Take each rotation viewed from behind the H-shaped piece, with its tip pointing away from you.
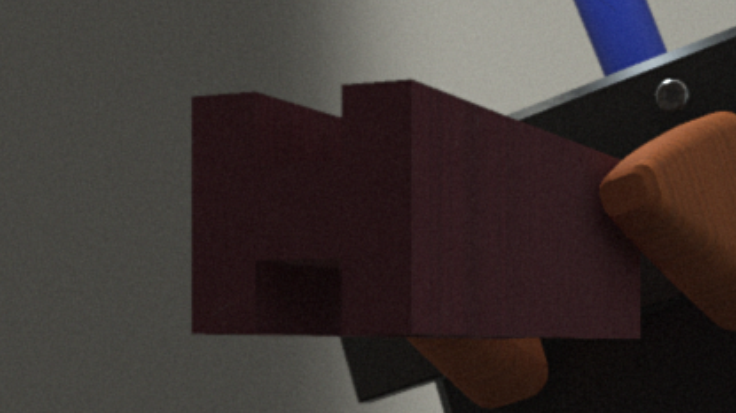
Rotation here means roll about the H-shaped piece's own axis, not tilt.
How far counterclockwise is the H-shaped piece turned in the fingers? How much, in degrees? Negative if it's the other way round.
18
